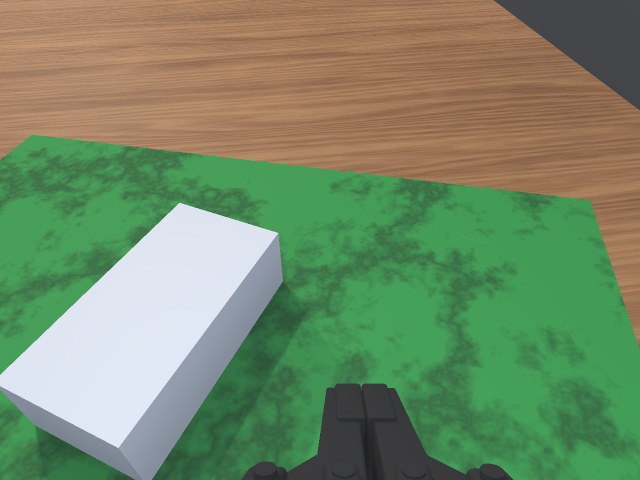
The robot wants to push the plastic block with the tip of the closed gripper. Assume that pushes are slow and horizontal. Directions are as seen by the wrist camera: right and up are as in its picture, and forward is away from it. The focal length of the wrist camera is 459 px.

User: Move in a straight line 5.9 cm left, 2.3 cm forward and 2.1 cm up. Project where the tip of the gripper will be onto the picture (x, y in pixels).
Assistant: [180, 328]

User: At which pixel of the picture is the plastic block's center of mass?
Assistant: [166, 321]

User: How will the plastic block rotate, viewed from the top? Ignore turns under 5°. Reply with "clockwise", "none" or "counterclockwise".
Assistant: none

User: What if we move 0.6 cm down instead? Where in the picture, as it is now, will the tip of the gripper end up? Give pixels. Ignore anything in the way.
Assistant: [360, 437]
